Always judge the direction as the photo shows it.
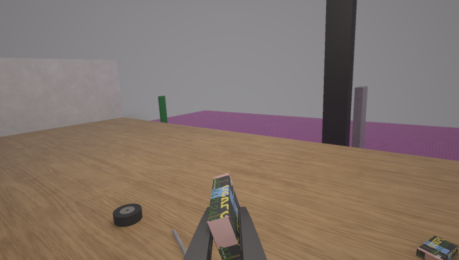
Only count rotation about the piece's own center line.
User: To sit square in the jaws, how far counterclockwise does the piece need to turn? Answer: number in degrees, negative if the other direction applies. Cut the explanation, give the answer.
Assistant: -18
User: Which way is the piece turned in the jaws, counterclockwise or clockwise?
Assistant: counterclockwise
